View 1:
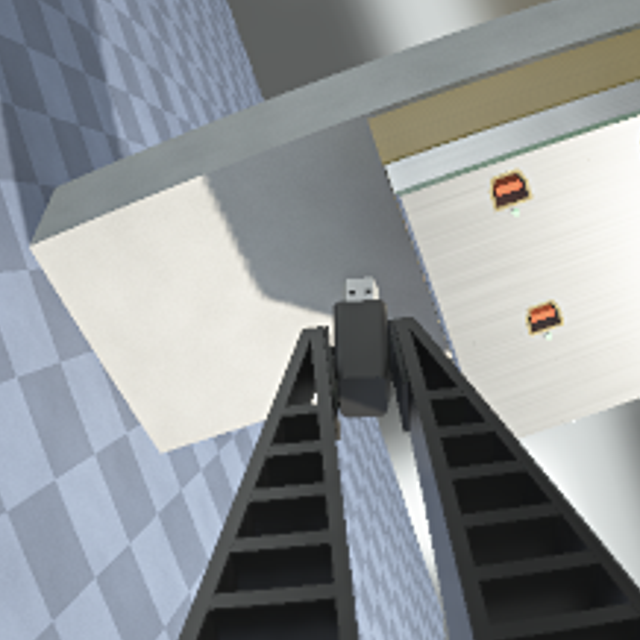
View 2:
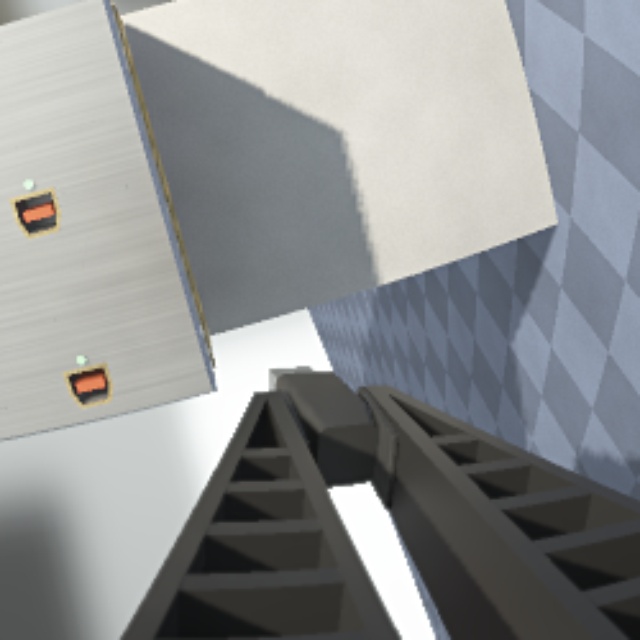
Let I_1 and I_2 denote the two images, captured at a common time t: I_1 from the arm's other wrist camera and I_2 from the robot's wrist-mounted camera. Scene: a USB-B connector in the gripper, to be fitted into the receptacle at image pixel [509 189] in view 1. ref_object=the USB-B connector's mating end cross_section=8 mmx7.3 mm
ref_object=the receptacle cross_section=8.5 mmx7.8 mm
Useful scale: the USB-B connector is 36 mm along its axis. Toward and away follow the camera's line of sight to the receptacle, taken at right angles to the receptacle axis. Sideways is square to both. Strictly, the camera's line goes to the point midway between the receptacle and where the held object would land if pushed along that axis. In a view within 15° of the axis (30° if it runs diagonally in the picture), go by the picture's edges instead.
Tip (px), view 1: (360, 291)
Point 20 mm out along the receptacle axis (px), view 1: (531, 227)
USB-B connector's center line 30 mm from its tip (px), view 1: (362, 378)
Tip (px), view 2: (288, 384)
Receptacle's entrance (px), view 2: (90, 386)
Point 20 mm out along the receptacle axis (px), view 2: (80, 420)
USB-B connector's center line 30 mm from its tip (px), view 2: (335, 442)
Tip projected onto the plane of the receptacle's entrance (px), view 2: (271, 346)
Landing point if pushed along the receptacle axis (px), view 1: (349, 238)
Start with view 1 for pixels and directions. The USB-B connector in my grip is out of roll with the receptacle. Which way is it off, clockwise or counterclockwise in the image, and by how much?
Clockwise, by 15.5°.
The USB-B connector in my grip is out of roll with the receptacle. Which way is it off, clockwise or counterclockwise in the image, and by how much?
Clockwise, by 15.5°.
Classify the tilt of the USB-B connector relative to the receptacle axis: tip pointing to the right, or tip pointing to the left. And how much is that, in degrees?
Right, 5.6 degrees
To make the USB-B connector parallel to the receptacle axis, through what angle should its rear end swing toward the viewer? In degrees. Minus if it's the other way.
0.3
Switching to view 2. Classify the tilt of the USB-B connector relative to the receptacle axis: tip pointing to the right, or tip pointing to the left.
Left
